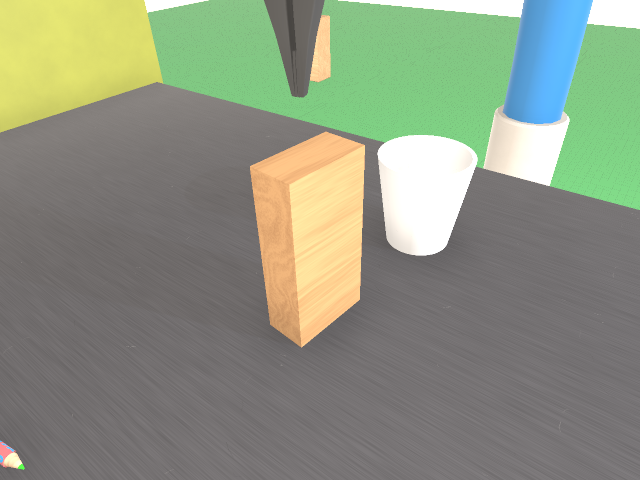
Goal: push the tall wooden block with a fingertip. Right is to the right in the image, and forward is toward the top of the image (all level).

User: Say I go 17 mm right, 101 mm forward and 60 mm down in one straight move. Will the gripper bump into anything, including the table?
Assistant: No
